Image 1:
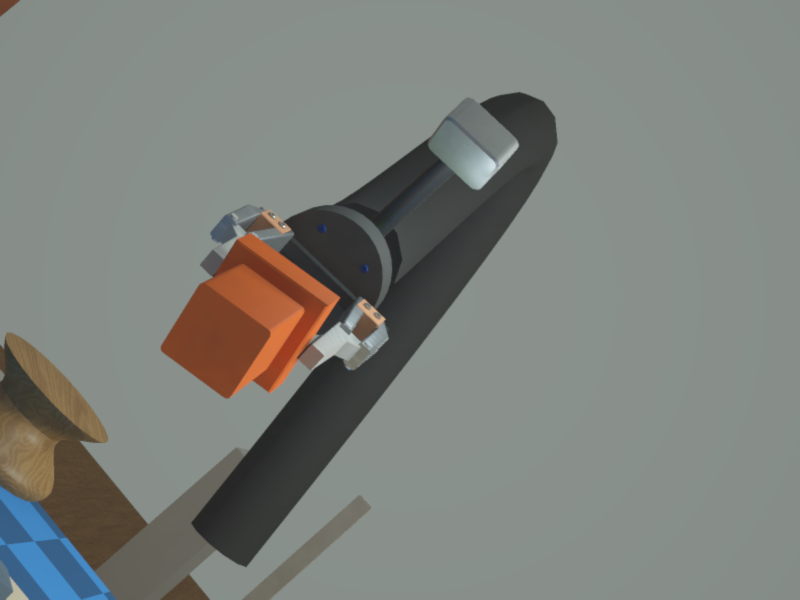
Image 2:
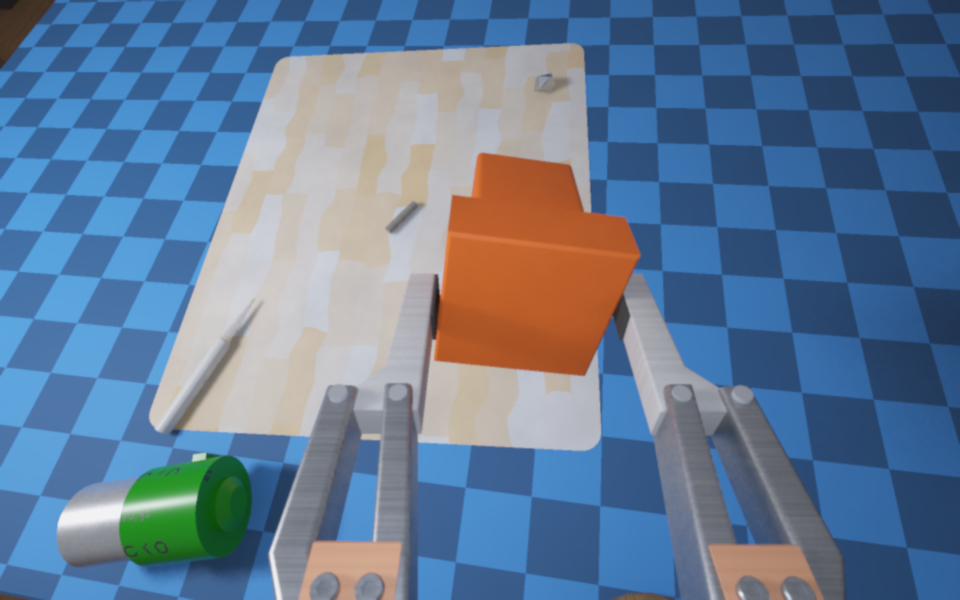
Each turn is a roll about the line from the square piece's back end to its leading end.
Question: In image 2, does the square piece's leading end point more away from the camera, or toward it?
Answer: Away
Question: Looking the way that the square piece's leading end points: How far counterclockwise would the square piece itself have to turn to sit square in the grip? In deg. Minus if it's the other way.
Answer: 8.3
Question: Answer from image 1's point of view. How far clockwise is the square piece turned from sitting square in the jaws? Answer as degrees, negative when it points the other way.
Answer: -8.3
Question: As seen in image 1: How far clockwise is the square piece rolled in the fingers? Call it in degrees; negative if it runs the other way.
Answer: -8.3
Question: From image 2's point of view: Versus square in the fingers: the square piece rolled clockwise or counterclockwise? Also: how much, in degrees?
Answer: Clockwise, 8.3°
